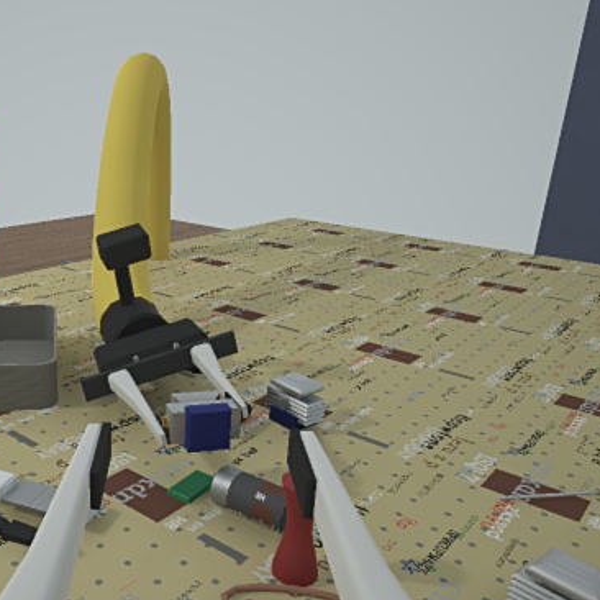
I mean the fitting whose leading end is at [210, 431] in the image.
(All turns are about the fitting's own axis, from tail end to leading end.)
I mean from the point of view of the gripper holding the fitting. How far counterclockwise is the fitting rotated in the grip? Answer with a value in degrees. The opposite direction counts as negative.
+15

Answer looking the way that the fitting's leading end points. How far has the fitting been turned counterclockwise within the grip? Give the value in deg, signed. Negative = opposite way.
+15

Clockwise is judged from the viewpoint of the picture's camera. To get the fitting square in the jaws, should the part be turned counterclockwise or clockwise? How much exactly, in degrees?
counterclockwise, 15°
